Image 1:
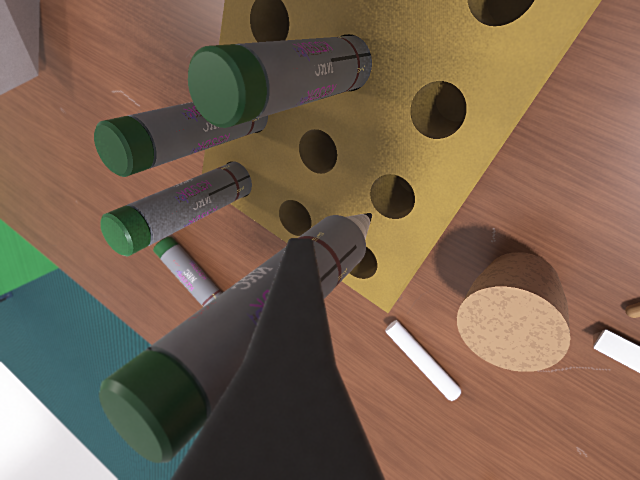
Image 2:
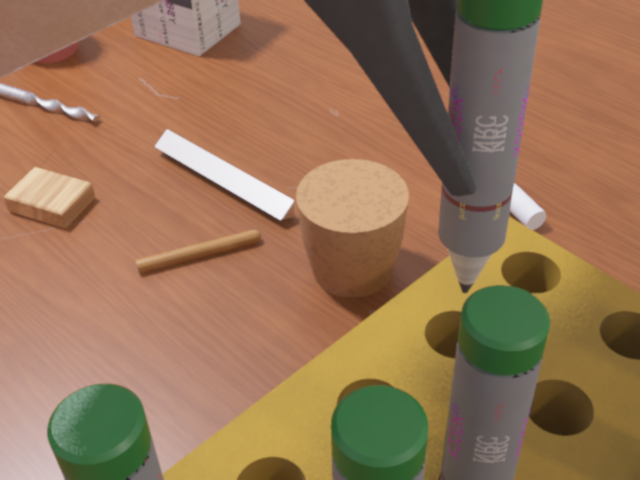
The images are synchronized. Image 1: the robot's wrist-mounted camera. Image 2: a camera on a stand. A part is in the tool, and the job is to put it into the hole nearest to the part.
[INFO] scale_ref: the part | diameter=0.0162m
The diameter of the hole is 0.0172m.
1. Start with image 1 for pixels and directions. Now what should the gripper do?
Shift the part 0.9 mm right. Then guide it straight in.
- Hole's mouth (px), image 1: (391,197)
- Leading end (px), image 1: (369,215)
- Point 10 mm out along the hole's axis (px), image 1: (381,207)
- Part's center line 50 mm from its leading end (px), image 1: (281,293)
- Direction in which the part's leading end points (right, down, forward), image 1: [0.51, -0.41, 0.76]
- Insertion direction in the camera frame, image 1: [0.51, -0.43, 0.75]
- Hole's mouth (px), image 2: (456,334)
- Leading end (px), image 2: (464,291)
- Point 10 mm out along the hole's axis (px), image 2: (459,309)
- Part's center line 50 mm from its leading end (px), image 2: (483,137)
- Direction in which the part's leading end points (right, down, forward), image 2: [0.04, 0.71, 0.70]
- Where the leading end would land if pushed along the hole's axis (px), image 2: (459,334)
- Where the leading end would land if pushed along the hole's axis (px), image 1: (389,197)
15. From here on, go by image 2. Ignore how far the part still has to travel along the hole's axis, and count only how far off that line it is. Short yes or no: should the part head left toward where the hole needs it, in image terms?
Yes
